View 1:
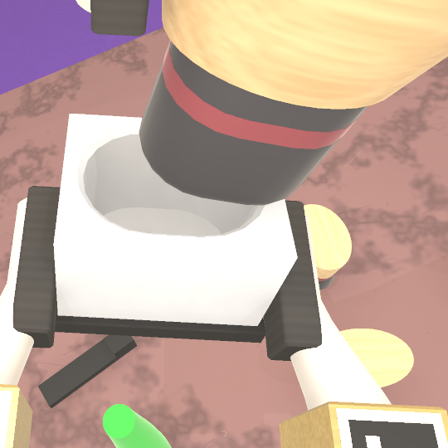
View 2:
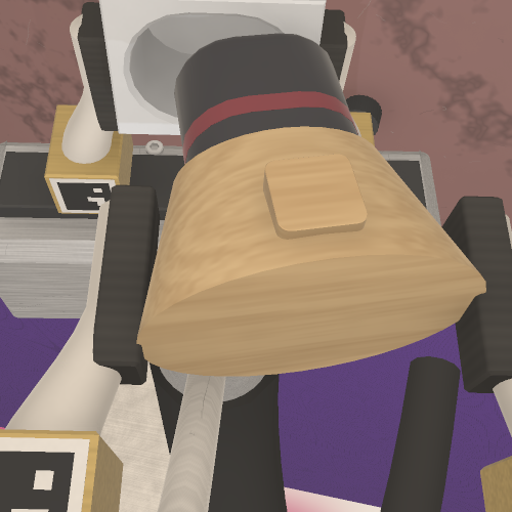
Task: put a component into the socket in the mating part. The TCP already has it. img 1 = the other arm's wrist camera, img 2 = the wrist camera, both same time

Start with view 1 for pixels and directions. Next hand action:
Swing the component's tail end 10 degrees to the left and 2 degrees away from the viewer, pivoting on its leading end. Move the component 0.66 cm to the left and 0.37 cm toward the viewer. Then slide it straight in.
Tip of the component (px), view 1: (219, 152)
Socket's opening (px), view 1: (172, 176)
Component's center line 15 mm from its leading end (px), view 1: (258, 85)
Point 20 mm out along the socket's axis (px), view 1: (192, 79)
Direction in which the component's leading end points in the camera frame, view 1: [-0.20, 0.52, 0.83]
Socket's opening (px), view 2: (212, 74)
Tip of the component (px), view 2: (253, 81)
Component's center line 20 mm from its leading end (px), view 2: (275, 166)
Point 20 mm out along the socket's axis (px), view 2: (210, 150)
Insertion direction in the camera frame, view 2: [-0.01, -0.78, 0.63]
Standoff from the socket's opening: 0.43 cm
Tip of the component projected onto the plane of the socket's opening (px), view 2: (253, 66)
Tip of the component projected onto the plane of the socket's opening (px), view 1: (214, 170)
